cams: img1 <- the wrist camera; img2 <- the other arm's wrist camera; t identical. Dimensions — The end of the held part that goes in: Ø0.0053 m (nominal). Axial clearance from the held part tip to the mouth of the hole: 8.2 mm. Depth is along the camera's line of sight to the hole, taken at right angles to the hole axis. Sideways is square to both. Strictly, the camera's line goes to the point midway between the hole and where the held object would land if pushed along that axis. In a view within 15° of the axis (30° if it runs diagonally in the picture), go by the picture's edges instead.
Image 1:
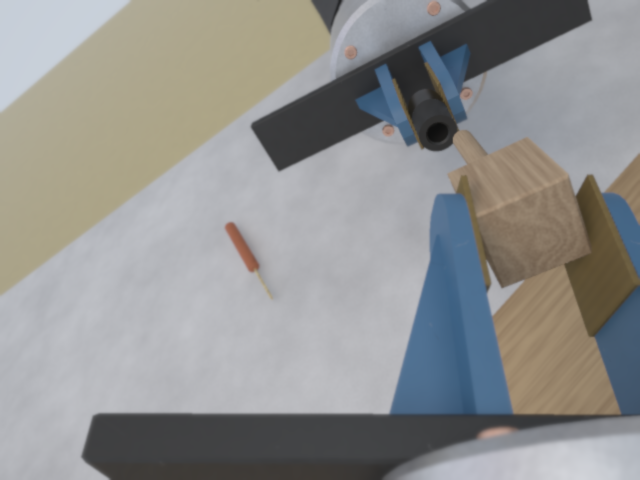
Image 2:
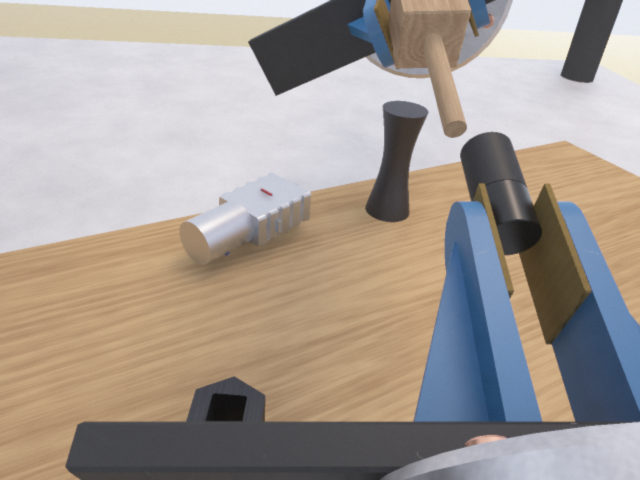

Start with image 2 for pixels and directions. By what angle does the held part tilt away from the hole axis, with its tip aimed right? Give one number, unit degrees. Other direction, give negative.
1

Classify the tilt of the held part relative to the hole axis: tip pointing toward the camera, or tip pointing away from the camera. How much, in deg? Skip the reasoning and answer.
away, 4°

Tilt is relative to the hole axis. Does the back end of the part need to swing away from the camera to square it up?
Yes
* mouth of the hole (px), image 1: (438, 133)
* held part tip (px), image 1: (462, 139)
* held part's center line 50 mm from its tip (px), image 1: (526, 225)
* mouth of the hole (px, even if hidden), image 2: (485, 151)
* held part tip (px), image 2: (455, 129)
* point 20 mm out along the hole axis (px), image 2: (469, 95)
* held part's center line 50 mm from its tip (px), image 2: (422, 6)
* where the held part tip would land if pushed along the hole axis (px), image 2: (461, 154)
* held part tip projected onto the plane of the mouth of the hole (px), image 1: (456, 128)

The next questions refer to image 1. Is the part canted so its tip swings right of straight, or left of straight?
Left

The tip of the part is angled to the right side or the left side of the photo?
It is angled to the left side.
